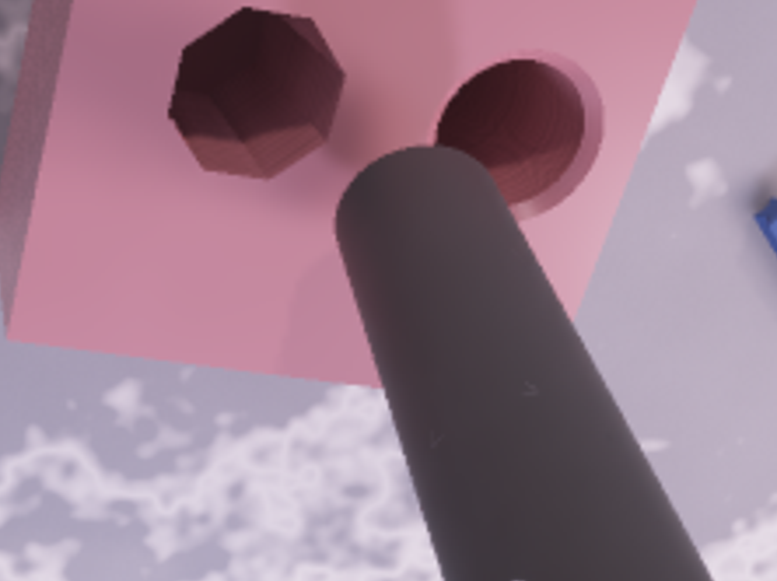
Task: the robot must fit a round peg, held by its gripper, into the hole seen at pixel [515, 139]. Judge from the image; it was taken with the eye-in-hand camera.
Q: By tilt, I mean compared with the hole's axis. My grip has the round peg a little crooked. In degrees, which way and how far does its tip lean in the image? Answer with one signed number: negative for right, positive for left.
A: -6°
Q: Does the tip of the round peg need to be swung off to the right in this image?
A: No.
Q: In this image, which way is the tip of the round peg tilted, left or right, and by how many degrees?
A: Right, 6 degrees
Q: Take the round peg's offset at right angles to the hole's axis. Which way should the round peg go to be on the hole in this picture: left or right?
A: right
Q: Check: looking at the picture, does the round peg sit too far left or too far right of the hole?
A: Too far left
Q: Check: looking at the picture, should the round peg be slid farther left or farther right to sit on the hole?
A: Farther right
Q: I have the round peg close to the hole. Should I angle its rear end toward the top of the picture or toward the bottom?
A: Top
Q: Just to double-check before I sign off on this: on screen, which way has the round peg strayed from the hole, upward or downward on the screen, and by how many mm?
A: Downward, 6 mm
